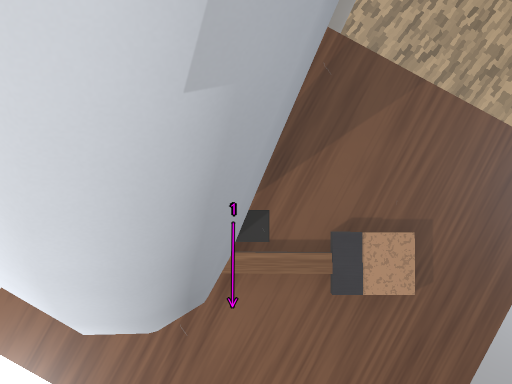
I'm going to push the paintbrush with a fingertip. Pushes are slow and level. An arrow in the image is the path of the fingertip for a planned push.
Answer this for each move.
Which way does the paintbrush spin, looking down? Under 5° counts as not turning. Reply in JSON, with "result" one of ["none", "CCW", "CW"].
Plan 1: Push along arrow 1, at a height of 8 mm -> {"result": "CCW"}
